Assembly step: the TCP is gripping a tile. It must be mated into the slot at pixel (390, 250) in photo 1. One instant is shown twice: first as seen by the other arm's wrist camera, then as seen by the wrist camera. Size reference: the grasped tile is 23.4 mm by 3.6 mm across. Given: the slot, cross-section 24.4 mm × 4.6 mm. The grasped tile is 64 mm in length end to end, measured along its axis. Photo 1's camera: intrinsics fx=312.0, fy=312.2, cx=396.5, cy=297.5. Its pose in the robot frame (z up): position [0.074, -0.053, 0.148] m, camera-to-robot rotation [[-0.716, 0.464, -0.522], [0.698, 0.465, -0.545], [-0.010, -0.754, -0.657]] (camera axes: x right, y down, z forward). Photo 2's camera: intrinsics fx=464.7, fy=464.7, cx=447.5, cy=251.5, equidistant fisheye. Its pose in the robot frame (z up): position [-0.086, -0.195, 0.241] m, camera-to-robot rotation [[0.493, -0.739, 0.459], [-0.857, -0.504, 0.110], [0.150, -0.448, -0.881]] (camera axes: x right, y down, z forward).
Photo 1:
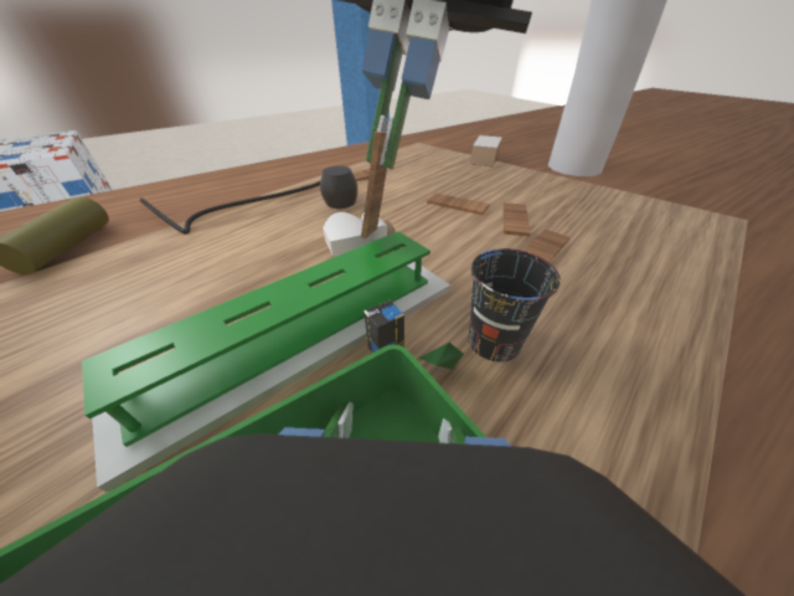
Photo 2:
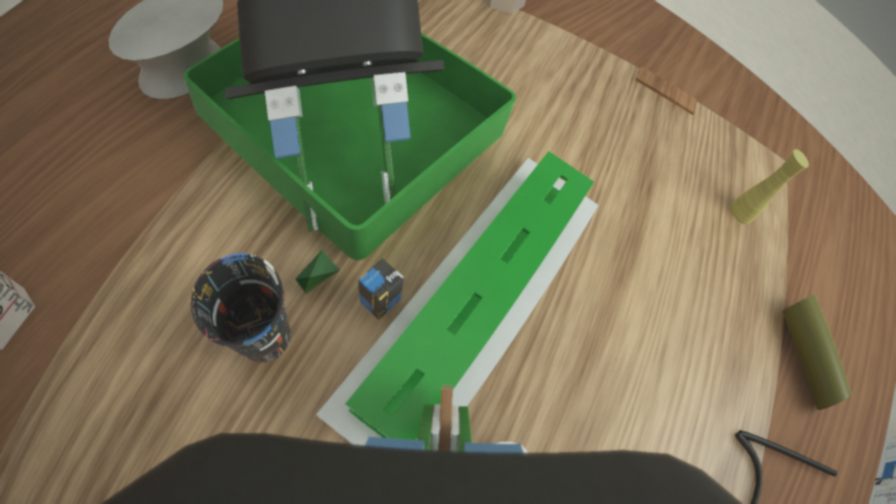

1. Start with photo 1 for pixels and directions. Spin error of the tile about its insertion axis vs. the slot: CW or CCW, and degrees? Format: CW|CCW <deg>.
CCW 34
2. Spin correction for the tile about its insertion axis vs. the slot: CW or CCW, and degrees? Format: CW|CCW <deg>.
CW 34
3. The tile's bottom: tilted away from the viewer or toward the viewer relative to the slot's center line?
Toward
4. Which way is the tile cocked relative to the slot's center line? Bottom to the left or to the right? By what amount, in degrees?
Left, 12 degrees
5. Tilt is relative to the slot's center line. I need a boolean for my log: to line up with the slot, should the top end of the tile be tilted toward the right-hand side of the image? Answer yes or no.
no
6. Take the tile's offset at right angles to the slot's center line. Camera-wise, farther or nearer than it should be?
Farther
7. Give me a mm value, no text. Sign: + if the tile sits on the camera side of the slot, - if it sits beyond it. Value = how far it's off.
-14.8
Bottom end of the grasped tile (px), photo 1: [369, 233]
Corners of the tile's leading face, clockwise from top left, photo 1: [360, 237], [372, 228], [377, 229], [365, 239]
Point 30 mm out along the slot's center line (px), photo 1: [389, 208]
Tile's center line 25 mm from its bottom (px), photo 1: [374, 197]
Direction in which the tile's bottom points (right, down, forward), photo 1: [-0.19, 0.83, 0.52]
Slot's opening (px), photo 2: [404, 391]
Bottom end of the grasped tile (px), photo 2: [446, 411]
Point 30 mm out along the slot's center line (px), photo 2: [409, 379]
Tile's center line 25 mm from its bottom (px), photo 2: [445, 416]
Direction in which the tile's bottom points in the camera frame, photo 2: [0.00, 0.26, 0.97]
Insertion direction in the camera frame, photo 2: [-0.15, 0.45, 0.88]
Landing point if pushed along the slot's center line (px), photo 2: [444, 413]
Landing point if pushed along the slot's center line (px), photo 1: [369, 240]
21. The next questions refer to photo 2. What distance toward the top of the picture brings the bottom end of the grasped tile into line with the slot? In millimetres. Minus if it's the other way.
9.2
